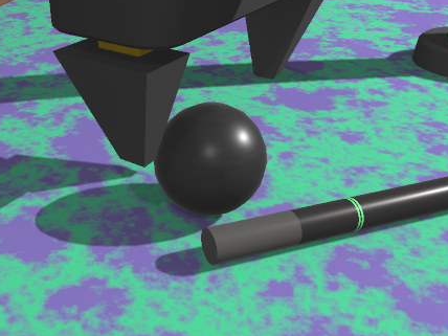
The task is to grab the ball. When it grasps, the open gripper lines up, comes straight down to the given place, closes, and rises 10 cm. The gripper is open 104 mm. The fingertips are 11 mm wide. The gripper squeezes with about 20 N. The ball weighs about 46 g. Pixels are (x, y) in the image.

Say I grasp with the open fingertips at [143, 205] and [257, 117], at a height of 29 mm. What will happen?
It's held firmly, and lifts cleanly.
